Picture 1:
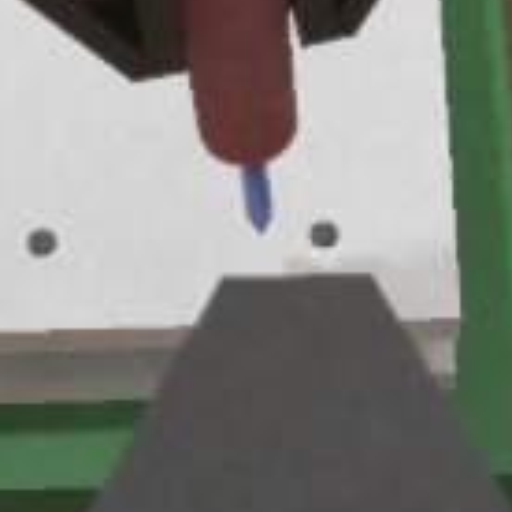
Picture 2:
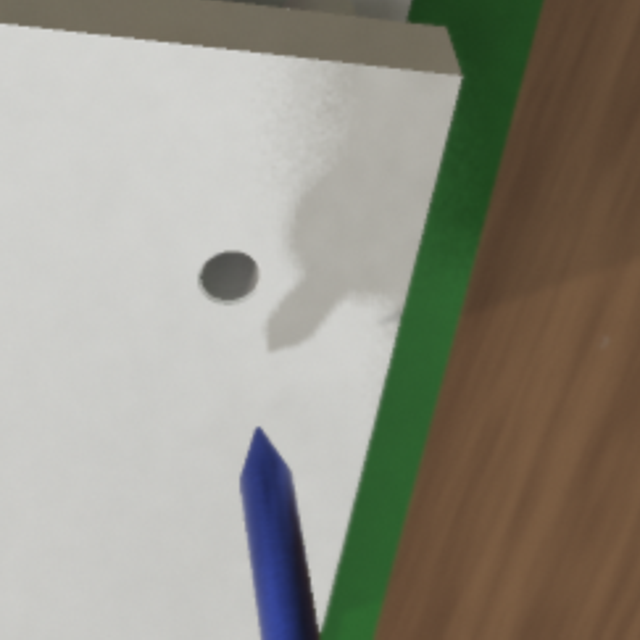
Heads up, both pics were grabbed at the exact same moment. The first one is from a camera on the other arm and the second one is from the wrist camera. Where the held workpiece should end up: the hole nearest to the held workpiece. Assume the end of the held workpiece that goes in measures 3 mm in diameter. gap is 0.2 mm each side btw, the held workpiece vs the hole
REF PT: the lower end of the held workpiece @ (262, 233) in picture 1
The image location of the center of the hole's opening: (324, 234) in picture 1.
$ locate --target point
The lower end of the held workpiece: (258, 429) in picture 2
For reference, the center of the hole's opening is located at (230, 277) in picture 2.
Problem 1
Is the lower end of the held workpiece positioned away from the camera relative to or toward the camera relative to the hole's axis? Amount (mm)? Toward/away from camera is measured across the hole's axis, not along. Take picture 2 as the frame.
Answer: Away, 7.1 mm

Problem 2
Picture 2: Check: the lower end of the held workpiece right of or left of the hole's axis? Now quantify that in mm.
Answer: Right, 0.3 mm

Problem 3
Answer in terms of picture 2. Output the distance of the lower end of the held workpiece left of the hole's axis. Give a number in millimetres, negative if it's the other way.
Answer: -0.3

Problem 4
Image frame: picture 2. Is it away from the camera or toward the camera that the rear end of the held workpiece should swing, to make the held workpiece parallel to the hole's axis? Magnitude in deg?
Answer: 0.0°
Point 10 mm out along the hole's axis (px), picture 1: (321, 190)
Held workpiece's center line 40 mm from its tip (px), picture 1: (234, 22)
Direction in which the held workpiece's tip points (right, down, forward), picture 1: [0.01, 0.61, 0.79]
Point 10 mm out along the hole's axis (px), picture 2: (246, 383)
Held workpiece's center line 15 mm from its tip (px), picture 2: (286, 610)
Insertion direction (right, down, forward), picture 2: [-0.17, -0.45, 0.88]
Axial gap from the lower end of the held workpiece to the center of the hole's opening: 5.2 mm
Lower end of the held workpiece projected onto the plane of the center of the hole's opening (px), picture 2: (249, 375)
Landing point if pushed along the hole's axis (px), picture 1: (264, 255)

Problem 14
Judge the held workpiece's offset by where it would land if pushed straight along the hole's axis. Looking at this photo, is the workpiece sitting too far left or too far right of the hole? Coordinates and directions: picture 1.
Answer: It's sitting too far left.

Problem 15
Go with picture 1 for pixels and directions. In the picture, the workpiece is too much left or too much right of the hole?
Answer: Too much left
